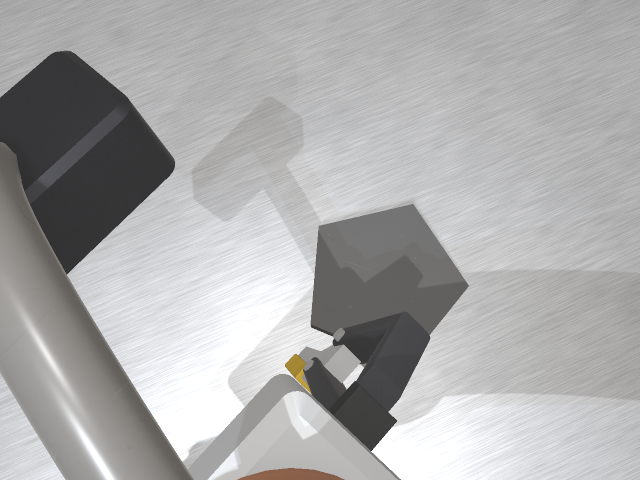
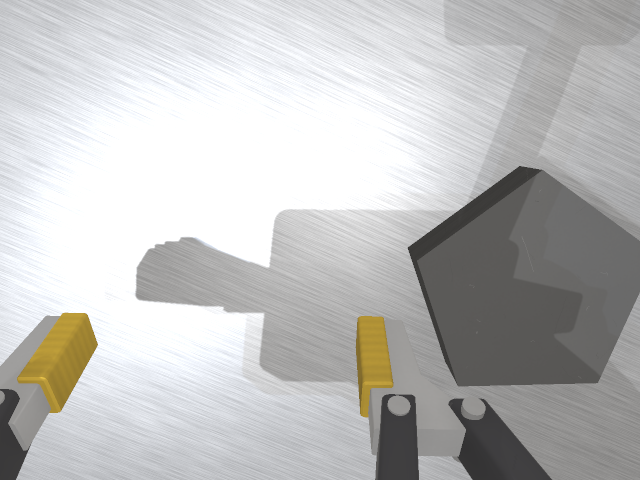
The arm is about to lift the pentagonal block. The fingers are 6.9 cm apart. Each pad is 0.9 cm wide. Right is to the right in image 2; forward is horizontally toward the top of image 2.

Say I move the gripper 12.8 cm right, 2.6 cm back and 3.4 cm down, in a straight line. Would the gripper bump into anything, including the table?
Yes

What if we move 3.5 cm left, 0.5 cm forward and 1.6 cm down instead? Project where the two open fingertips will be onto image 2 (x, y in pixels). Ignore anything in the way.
(0, 290) and (234, 292)

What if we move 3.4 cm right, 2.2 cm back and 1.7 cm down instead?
(237, 373) and (462, 375)
